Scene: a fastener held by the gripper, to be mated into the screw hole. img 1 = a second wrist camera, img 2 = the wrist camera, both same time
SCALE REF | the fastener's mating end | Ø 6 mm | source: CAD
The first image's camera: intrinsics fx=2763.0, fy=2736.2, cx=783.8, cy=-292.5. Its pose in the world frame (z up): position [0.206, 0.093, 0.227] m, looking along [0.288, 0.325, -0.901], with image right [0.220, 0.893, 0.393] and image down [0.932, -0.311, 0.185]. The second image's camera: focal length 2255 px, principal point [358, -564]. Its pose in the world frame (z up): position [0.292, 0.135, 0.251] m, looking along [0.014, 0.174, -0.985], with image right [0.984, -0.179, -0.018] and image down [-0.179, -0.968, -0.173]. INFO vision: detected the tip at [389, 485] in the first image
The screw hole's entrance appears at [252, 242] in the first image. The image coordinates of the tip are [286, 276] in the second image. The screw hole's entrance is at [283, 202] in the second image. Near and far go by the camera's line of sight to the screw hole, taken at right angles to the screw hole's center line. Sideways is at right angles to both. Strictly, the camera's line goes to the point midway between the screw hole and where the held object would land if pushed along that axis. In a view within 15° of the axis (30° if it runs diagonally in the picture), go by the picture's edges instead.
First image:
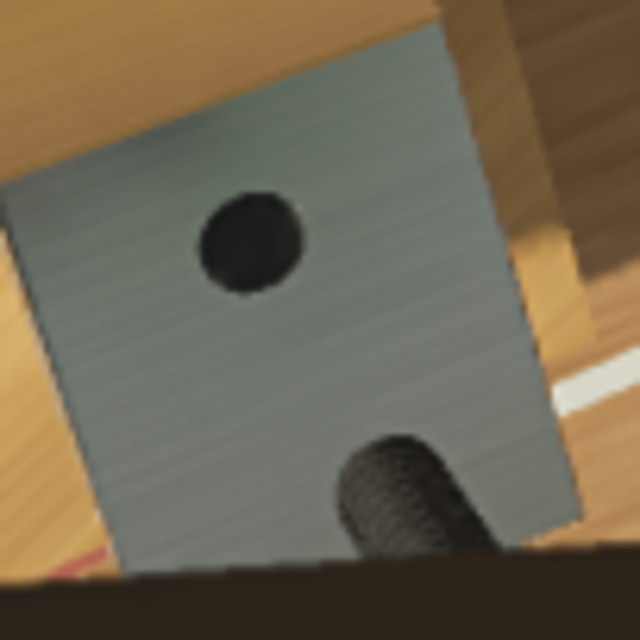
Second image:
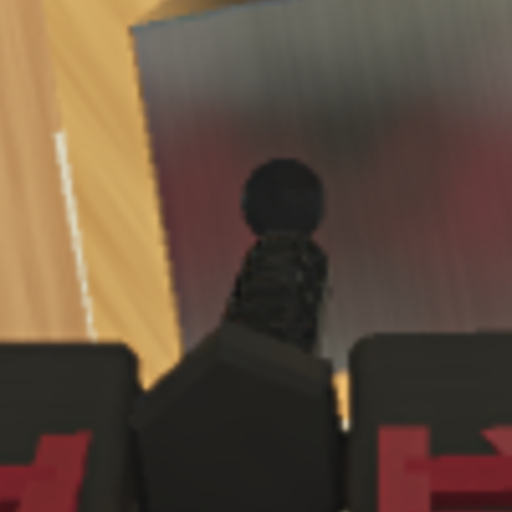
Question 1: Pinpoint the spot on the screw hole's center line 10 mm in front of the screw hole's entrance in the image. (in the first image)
[290, 305]
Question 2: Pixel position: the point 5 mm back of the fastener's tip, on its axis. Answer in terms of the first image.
[415, 529]
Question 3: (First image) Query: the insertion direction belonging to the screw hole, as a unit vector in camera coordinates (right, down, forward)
[-0.39, -0.19, 0.90]
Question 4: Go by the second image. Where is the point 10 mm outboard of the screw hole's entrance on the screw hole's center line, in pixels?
[276, 224]
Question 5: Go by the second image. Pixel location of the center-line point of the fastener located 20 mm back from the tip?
[268, 346]
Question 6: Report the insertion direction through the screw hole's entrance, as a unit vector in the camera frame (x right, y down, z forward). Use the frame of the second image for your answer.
[0.02, 0.17, 0.98]
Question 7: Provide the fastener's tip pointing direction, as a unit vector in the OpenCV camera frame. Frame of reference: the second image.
[0.02, 0.17, 0.98]
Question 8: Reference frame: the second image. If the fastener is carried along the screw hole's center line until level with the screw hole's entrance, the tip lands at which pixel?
[305, 200]
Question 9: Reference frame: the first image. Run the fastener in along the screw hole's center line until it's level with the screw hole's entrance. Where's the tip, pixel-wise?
[257, 267]
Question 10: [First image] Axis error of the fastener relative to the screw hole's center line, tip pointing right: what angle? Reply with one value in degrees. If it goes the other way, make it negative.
0
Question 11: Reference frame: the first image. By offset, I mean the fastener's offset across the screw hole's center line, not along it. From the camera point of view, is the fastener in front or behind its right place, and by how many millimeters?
Behind, 1.6 mm
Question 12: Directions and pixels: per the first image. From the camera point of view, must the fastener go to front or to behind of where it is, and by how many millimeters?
To front, 1.6 mm
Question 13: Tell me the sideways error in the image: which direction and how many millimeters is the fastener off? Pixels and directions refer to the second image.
Right, 1.7 mm
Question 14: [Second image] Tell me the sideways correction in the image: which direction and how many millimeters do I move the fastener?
Left, 1.7 mm
